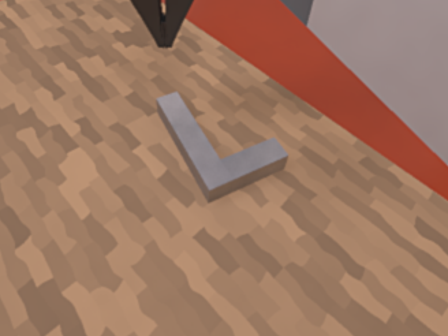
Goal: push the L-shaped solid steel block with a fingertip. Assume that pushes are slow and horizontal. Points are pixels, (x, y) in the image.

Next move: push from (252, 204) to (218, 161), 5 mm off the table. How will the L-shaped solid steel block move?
It slides along with almost no turn.
